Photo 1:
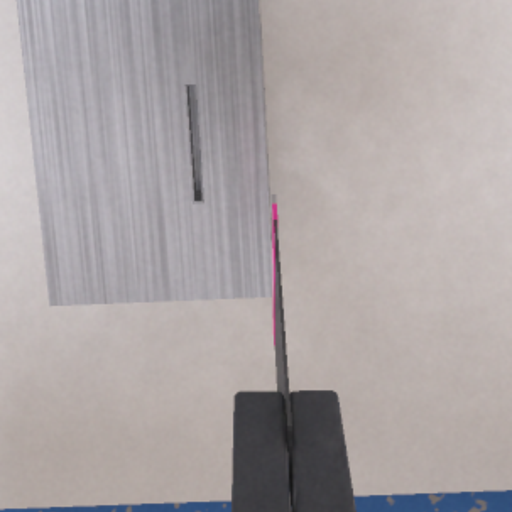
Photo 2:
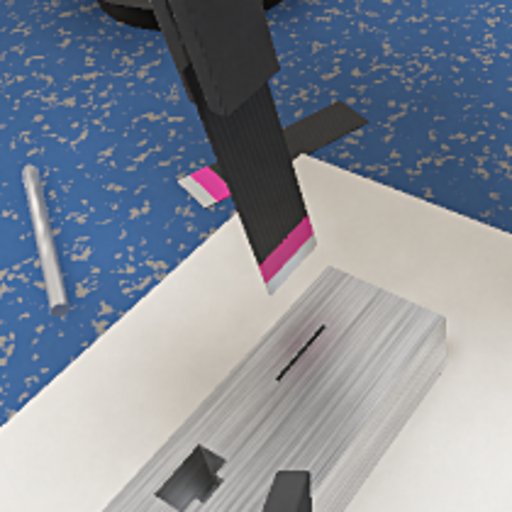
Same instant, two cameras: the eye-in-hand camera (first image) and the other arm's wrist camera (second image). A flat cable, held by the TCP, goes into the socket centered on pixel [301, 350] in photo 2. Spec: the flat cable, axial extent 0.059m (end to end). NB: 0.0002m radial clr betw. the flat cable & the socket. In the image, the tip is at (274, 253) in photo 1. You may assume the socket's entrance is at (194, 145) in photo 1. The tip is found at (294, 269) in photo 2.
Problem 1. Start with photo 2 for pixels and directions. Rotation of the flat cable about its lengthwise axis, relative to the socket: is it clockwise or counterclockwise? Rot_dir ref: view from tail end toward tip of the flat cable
Clockwise

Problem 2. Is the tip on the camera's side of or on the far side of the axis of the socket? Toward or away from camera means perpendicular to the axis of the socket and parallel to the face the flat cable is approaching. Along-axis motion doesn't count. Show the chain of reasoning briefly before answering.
Photo 2: tip at (294, 269), socket at (301, 350)
Photo 1: tip at (274, 253), socket at (194, 145)
Let g be the gap along the axis, d the offset away from photo 2's camera, and s the offset to the right in photo 2
s ≈ 1.9 mm
In photo 2 it looks 17.2 mm out along the axis: 0.63 g + 0.78 d - 0.01 s = 17.2
In photo 1 it looks 12.1 mm across the axis (right is positive): 0.85 d - 0.53 s = 12.1
Solving: g = 8.2 mm, d = 15.4 mm
=> Far side

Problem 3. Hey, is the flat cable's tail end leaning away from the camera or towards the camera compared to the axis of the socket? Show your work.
Tip at (294, 269)
30 mm back along its center line: (259, 170)
If it were straight, that would be at (272, 161)
The difference has a component of 5.6 px towards the camera
At about 3.33 px/mm, that's 5.6 / 3.33 = 1.7 mm
Its tail end leans asin(1.7 / 30) = 3° that way, so its tip points away from the camera
=> Towards

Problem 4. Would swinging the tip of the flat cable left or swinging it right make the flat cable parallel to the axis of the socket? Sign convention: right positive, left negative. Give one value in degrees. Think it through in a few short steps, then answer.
Tip at (294, 269)
30 mm back along its center line: (259, 170)
If it were straight, that would be at (272, 161)
The difference has a component of 13.7 px left
At about 5.37 px/mm, that's 13.7 / 5.37 = 2.6 mm
Its tail end leans asin(2.6 / 30) = 5° that way, so its tip points right
=> -5
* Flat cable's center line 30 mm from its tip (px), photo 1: (280, 356)
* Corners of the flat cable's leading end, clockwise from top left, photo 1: (271, 194), (276, 194), (276, 310), (272, 311)
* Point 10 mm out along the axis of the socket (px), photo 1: (189, 174)
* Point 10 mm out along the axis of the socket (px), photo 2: (294, 319)
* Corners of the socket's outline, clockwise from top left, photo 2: (322, 323), (326, 325), (278, 379), (275, 377)
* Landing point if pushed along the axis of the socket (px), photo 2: (299, 294)
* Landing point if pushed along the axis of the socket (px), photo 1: (273, 225)

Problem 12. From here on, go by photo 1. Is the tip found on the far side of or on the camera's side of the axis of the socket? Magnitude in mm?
Far side, 10.9 mm
